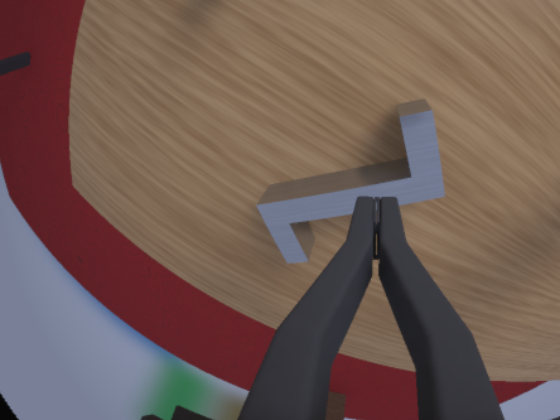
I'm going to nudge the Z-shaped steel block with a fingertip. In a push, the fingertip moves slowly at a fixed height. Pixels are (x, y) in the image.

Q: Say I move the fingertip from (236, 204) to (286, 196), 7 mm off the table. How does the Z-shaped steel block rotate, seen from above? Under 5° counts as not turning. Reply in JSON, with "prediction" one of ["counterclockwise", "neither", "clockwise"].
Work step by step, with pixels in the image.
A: In the image, it goes mostly right.
The center of mass is at (347, 191). Projected to the push's height, it's at (349, 184).
The push's line passes through the center of mass.
Pushing right, through the center of mass, slides it with almost no turn.
Answer: {"prediction": "neither"}
